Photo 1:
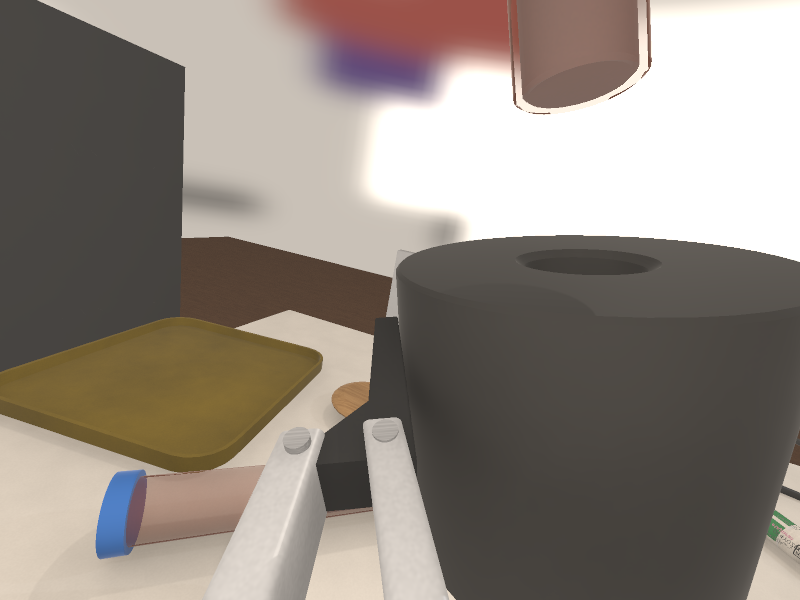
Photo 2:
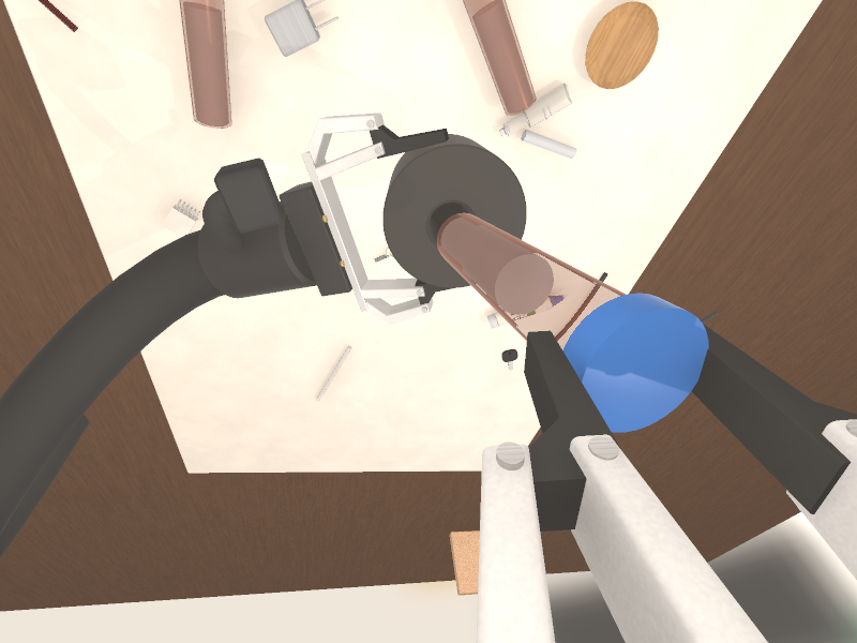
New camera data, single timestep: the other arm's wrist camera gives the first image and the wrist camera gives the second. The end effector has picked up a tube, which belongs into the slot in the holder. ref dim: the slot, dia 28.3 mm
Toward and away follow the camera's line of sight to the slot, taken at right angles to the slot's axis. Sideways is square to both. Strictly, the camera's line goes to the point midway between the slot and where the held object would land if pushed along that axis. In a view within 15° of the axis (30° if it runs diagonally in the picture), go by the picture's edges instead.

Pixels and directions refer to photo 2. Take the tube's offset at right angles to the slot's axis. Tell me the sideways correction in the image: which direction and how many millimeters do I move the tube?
Left, 2.9 mm
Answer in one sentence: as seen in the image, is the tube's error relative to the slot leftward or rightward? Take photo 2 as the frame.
Its error is rightward.
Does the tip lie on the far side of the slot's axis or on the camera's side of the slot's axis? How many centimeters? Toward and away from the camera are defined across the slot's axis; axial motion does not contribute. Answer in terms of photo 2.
0.32 cm to the camera's side
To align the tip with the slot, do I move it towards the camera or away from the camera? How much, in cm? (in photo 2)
0.32 cm away
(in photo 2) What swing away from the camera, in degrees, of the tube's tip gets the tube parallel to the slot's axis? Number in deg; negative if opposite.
0
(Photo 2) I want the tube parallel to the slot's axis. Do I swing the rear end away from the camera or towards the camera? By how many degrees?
0 deg
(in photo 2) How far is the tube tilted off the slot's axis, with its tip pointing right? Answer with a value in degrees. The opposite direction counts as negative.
-12
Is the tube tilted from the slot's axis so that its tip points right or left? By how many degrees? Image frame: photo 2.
12 deg left
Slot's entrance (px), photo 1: [583, 260]
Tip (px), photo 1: [577, 91]
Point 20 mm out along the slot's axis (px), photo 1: [591, 175]
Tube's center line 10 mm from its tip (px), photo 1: [575, 44]
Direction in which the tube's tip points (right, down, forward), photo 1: [0.09, 0.99, 0.09]
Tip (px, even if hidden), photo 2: [461, 238]
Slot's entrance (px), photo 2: [451, 226]
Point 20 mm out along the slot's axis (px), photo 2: [454, 235]
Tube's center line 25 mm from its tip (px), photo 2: [476, 250]
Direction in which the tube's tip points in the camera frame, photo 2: [-0.23, -0.41, 0.88]
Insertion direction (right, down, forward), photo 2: [-0.04, -0.49, 0.87]
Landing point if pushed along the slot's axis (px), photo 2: [454, 219]
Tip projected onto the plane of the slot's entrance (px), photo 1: [564, 259]
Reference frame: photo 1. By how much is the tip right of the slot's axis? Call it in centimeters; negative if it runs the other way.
-0.43
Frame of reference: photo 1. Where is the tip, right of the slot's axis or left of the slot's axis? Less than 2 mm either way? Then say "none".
Left
